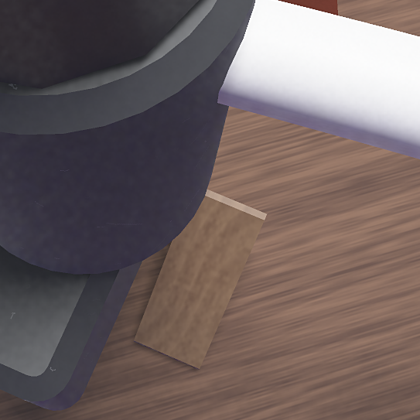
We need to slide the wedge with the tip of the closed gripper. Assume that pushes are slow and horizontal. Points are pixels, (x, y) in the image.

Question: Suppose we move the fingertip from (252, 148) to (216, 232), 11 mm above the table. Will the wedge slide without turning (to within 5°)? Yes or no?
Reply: Yes
